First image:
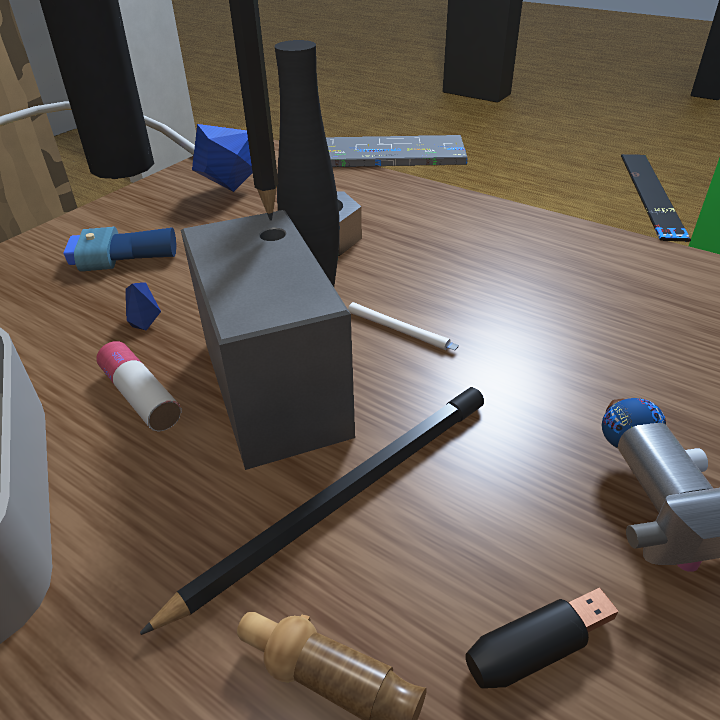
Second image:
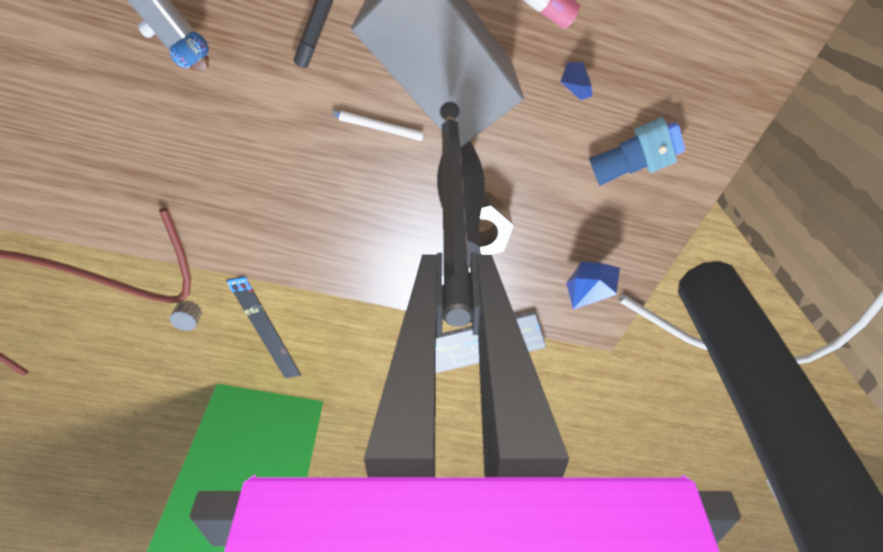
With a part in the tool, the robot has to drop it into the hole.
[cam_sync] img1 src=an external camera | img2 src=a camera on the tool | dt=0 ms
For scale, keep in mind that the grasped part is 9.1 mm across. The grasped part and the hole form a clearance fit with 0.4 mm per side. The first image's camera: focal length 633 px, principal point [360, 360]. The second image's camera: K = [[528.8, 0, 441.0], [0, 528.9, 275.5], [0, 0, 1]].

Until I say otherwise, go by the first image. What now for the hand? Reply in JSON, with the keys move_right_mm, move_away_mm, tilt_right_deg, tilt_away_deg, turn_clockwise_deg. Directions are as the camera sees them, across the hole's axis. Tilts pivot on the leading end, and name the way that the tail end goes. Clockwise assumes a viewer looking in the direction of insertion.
{"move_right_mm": 0.0, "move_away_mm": 0.0, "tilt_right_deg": 0, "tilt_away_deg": 0, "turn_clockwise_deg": 0}
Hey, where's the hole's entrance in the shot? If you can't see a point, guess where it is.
[272, 234]
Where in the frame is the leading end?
[270, 220]
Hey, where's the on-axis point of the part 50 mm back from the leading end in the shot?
[253, 84]
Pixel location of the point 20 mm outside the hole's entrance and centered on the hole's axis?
[266, 186]
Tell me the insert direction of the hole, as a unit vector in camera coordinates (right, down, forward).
[0.02, 0.77, 0.64]
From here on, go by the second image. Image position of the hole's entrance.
[449, 111]
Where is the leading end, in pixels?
[449, 116]
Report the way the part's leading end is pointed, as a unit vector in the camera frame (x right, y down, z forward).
[0.00, -0.63, 0.78]
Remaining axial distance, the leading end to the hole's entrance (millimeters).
6.1 mm
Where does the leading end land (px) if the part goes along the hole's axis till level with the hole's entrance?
[449, 111]
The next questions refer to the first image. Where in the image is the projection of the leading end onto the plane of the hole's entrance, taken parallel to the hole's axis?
[272, 234]
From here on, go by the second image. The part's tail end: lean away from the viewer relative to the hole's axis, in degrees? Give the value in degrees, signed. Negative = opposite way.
0
